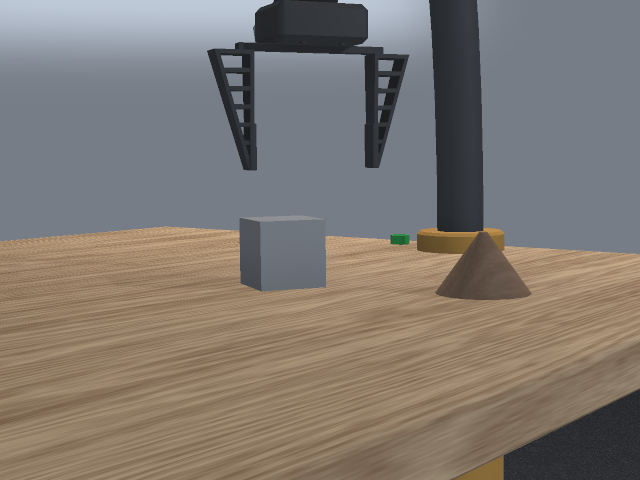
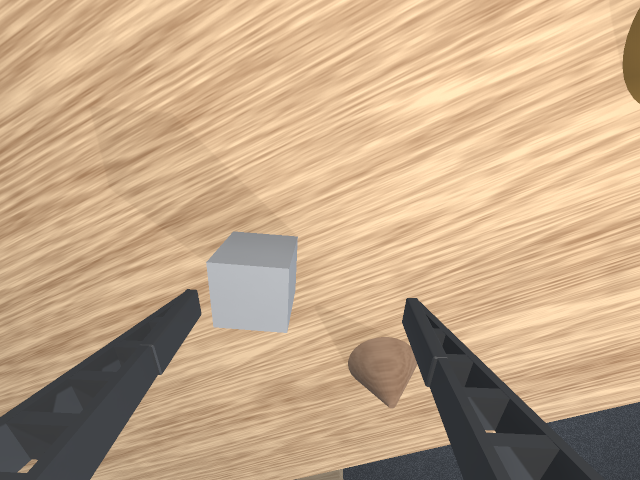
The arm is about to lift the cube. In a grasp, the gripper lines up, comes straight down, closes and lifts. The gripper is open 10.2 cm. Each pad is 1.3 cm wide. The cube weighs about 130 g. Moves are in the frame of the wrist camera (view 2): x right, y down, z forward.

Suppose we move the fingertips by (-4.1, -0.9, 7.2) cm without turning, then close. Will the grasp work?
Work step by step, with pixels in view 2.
Open fingertips: (188, 268) and (320, 273)
Their height above the table: 2.1 cm
Way in: clear.
The fingers overlap it by 3.1 cm from their tips.
Width at the pads: 5.2 cm
Once gripped, the pads press on it head-on.
Weight: about 130 g
Center of mass: (258, 278), 0.4 cm horizontally from the middle of where it's gripped
The pads can hold that.
Answer: Yes.

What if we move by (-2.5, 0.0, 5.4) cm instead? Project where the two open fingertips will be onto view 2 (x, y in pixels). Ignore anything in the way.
(199, 284) and (344, 290)

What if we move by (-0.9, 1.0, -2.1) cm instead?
(157, 336) and (399, 346)
